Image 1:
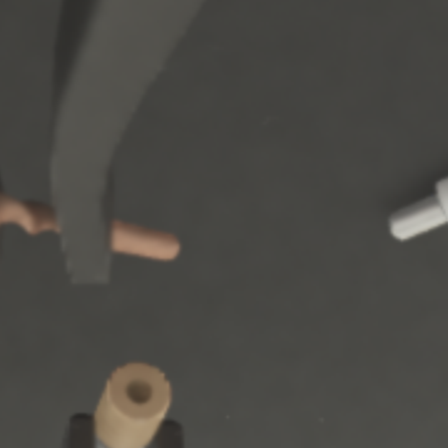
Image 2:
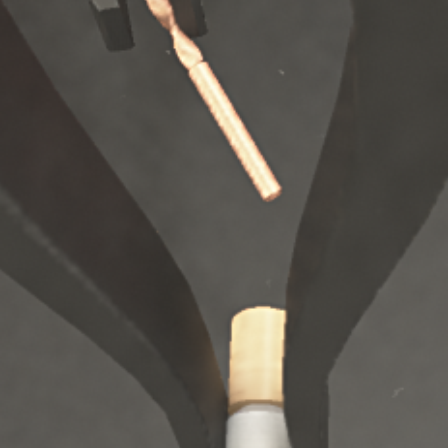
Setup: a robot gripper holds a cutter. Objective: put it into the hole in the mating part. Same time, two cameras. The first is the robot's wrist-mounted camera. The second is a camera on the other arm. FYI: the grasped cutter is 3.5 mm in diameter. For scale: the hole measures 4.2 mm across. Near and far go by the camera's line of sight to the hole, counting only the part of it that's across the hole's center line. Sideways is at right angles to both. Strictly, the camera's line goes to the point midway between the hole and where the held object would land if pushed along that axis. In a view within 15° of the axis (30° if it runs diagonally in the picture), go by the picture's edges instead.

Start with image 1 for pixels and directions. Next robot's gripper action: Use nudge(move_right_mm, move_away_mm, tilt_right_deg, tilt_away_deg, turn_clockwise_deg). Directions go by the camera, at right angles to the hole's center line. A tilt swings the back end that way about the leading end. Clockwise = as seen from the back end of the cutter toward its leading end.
nudge(4.5, -9.0, 20, 35, 0)
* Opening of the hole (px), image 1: [139, 391]
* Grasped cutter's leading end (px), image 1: [167, 246]
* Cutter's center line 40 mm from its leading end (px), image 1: [29, 216]
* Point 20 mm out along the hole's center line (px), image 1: [163, 338]
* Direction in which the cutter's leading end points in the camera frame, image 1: [0.33, 0.02, 0.94]
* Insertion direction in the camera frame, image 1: [-0.21, 0.41, 0.89]
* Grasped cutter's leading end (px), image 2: [273, 196]
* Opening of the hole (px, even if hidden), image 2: [266, 322]
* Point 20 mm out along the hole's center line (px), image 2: [271, 204]
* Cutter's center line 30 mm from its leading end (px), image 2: [175, 32]
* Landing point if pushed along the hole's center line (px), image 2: [267, 351]
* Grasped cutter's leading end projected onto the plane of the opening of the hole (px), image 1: [133, 331]
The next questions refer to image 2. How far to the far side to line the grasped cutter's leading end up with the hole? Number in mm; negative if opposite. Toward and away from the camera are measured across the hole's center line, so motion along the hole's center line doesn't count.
-10.0
